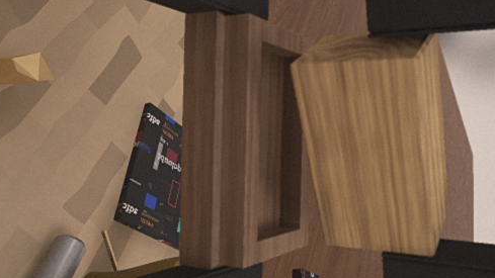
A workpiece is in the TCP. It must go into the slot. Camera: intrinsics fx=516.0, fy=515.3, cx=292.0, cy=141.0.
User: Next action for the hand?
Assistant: Tilt the workpiece's back end 2.3 degrees nearer to the camera, pivoting on its leading end. Turn it 27.9 degrees clockwise, as seen from its back end. Move the workpiece 4 mm further from the camera. Then slide it straight in.
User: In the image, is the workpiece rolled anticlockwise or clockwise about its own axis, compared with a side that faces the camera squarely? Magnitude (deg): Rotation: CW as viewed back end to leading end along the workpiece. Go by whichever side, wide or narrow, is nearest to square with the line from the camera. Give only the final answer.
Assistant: Anticlockwise, 27.8 degrees
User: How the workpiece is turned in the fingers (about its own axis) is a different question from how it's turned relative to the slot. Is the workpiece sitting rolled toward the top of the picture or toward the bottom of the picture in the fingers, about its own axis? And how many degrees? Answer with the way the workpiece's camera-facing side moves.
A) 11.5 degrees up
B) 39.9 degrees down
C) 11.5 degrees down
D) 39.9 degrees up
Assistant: C
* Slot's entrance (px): (282, 141)
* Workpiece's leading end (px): (323, 141)
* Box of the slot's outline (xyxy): [257, 40, 304, 241]
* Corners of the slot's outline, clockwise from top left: (262, 40), (304, 55), (300, 229), (257, 241)
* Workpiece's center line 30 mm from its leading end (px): (425, 144)
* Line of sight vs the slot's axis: 60.3 degrees
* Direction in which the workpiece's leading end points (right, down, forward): [-0.90, -0.02, 0.44]
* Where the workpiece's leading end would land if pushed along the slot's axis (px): (275, 140)
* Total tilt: 2.3 degrees
